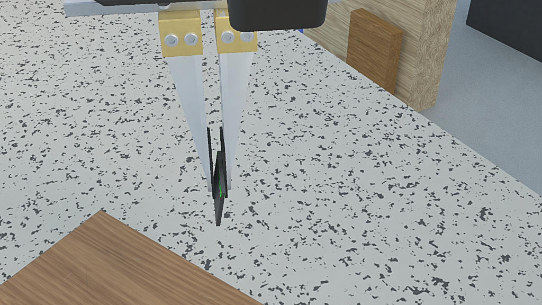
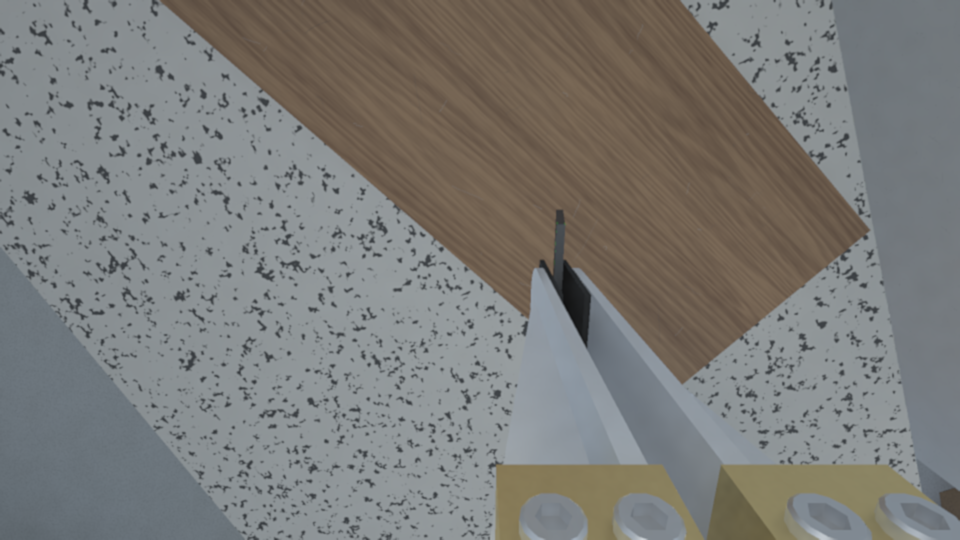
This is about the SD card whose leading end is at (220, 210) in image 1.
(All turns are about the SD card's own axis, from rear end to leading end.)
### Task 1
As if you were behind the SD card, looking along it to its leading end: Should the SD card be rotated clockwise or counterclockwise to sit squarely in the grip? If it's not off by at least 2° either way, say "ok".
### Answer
Clockwise
